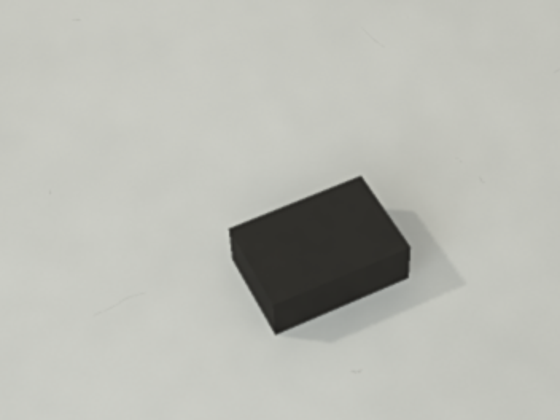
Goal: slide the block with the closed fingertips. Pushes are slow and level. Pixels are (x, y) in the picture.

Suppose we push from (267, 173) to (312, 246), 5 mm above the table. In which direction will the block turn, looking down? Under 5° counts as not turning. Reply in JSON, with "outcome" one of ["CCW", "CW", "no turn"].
{"outcome": "no turn"}
